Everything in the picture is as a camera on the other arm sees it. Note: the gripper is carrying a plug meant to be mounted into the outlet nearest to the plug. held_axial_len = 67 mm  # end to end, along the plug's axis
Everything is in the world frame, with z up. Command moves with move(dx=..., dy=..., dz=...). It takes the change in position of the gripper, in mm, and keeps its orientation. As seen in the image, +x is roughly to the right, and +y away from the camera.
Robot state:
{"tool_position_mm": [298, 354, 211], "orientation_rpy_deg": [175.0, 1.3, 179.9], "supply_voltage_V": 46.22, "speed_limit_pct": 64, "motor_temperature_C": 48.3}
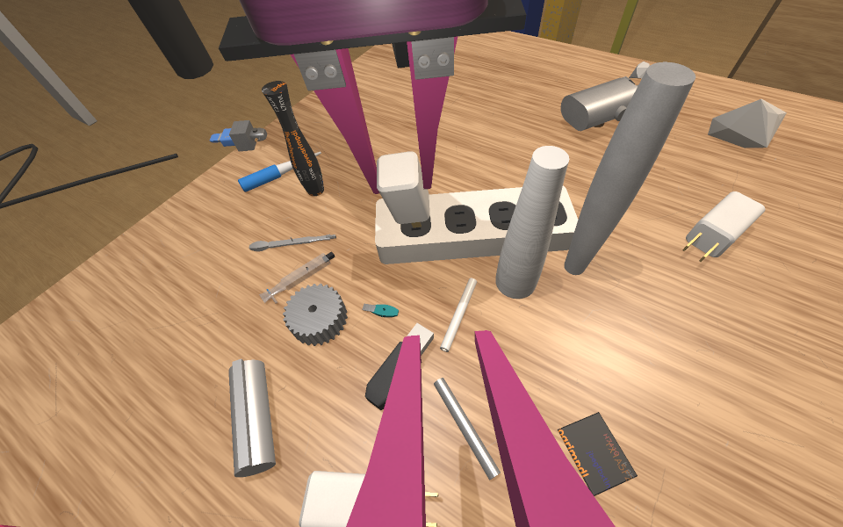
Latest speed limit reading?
64%
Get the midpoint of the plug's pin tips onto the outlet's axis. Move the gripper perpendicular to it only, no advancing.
move(dx=-2, dy=0, dz=0)
